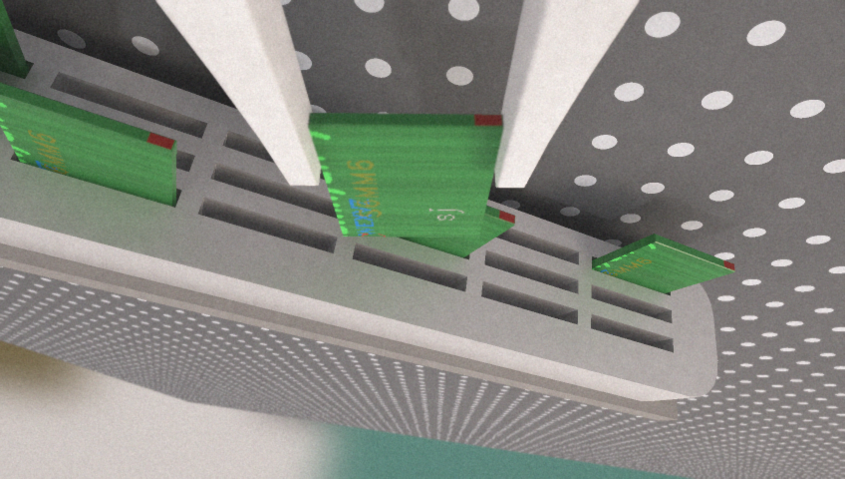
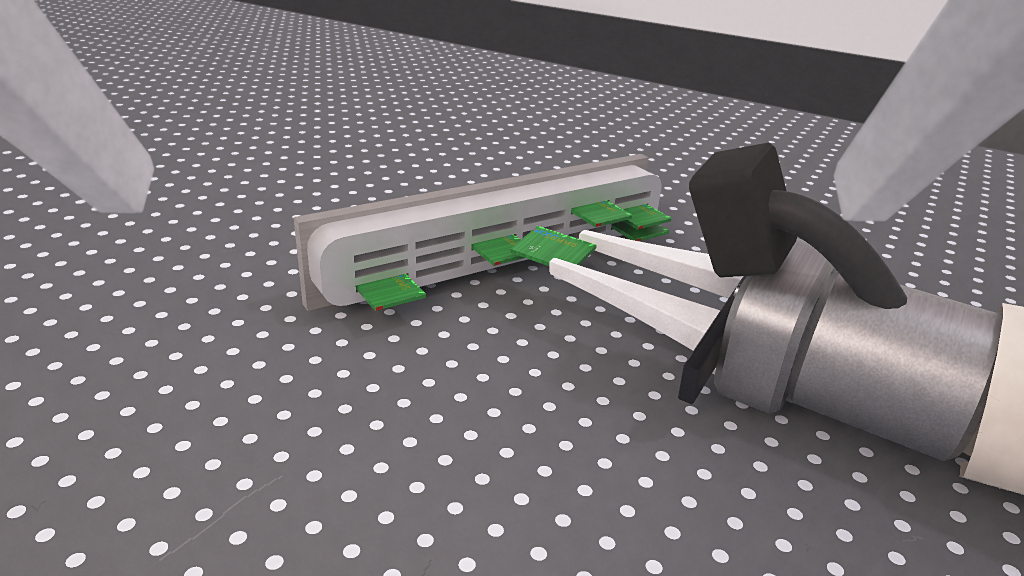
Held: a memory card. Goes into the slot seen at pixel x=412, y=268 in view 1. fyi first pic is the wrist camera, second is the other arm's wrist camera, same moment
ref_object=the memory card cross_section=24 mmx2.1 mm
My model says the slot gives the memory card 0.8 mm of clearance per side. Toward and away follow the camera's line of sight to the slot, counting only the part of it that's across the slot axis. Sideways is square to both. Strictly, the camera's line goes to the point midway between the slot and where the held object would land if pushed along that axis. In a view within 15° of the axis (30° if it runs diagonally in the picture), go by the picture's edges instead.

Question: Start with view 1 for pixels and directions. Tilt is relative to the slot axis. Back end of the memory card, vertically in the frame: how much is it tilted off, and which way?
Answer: 4°, up

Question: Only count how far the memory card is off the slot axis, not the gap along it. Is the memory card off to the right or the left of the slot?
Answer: It's off to the left.

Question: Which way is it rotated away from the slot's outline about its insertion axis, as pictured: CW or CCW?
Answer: CCW

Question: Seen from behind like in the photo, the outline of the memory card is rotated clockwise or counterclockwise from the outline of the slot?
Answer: counterclockwise

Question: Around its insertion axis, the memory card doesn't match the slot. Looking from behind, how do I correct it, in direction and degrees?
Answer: Clockwise by 7°

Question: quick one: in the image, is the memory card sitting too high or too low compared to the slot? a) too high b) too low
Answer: a

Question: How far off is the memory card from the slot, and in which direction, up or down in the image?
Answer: 1 mm up

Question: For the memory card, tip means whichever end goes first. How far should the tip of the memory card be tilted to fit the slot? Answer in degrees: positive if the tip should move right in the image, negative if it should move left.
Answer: -24°

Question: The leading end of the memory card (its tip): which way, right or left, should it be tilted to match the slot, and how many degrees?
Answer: Left, 24°

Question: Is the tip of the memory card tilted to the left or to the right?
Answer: The tip is tilted to the right.
